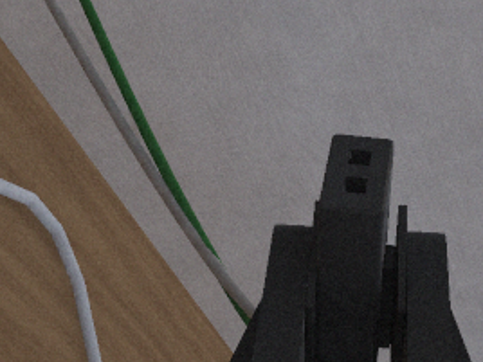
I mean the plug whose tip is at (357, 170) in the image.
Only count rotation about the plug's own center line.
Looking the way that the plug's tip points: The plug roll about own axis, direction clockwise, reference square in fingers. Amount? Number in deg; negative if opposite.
-5
